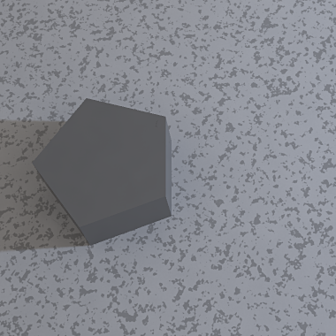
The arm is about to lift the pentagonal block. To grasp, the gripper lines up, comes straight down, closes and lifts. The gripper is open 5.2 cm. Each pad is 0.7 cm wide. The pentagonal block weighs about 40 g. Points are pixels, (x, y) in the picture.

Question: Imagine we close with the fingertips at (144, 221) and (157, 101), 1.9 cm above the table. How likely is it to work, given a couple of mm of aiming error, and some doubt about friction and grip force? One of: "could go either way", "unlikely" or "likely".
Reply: likely
